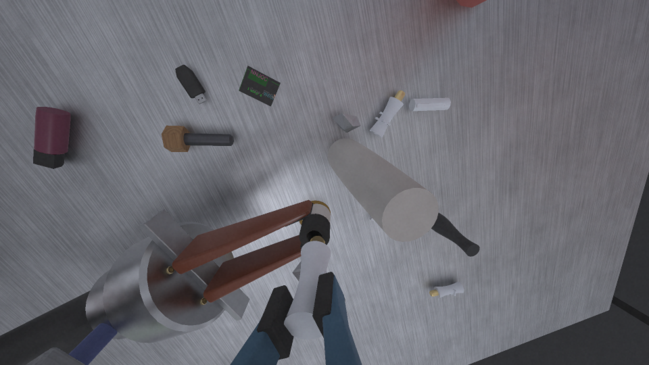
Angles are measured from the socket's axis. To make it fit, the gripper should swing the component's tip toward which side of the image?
Left

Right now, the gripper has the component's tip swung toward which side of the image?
Right

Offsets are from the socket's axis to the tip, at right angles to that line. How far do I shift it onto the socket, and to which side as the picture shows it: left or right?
2.1 mm to the left
